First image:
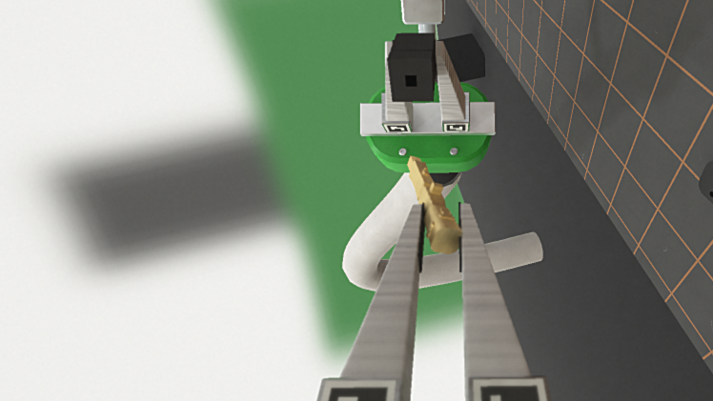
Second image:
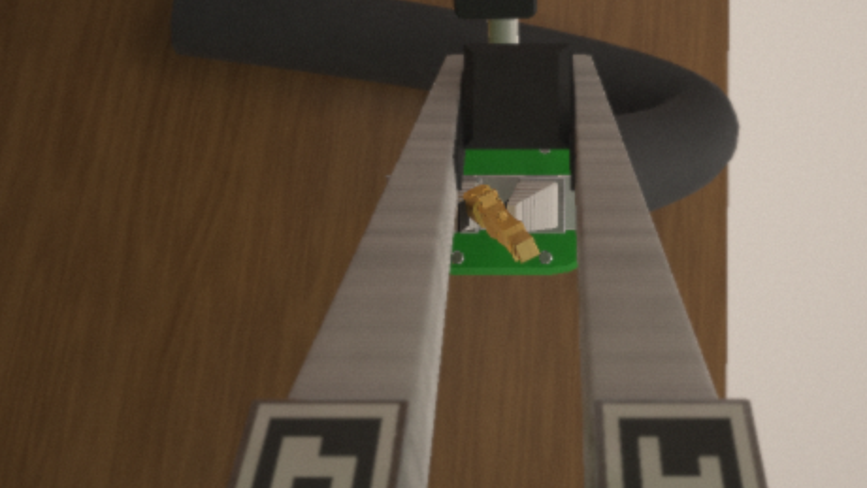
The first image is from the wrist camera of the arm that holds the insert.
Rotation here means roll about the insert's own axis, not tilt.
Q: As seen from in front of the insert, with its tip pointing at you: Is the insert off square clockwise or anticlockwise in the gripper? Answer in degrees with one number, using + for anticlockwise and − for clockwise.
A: +23
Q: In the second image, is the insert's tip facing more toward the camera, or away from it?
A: toward
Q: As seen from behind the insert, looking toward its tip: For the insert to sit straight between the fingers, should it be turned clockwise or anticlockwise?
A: anticlockwise
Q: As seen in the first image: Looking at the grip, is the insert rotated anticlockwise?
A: no
